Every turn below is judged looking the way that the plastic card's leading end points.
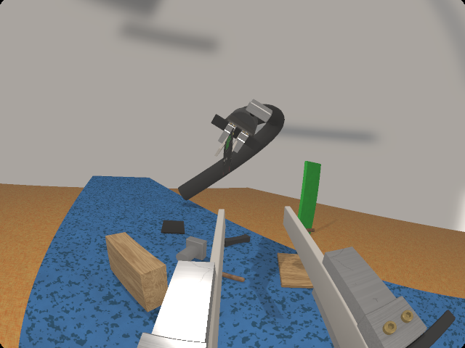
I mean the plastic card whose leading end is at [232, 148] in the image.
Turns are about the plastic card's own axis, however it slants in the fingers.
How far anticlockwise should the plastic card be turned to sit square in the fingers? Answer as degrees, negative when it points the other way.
27

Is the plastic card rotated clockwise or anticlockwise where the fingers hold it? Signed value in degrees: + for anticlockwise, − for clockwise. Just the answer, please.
-27
